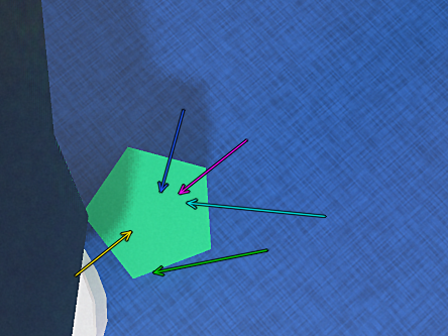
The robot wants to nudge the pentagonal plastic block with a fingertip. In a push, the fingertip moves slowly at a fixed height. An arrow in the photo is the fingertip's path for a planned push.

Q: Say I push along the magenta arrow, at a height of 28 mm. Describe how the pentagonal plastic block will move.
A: It slides along with almost no turn.
